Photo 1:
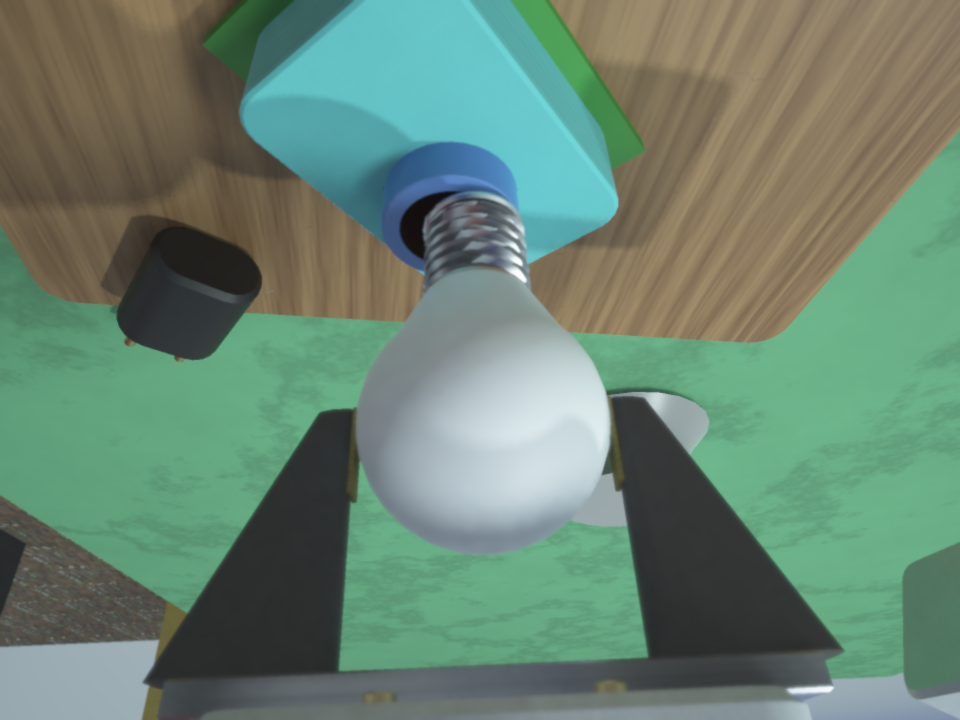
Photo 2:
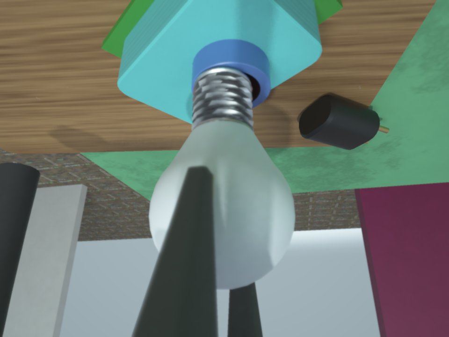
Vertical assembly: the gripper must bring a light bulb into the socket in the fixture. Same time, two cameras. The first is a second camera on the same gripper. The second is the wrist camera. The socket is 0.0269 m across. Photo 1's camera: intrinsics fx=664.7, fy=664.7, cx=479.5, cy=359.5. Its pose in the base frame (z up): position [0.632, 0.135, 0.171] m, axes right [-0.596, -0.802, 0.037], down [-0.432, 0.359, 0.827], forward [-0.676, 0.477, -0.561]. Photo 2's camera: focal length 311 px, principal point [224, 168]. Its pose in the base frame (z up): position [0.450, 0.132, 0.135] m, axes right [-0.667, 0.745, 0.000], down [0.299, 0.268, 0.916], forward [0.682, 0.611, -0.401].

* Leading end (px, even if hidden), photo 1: [474, 227]
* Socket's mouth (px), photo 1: [451, 230]
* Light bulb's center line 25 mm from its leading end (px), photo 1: [477, 303]
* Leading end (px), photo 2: [222, 86]
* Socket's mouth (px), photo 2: [230, 90]
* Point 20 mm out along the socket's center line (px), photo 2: [231, 128]
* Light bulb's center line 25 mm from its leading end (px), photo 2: [222, 136]
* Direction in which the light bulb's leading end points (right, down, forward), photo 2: [0.00, -0.92, 0.40]
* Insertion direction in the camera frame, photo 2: [0.00, -0.92, 0.40]
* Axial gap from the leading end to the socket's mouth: 1.5 mm
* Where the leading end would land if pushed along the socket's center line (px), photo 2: [222, 83]
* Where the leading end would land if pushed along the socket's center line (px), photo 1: [473, 222]
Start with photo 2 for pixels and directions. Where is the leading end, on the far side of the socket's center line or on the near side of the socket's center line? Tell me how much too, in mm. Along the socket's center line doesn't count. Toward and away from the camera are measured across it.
5.3 mm to the near side
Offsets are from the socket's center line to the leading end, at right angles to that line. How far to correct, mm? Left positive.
-3.7 mm
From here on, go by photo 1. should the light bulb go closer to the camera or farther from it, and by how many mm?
farther from the camera, 2.6 mm
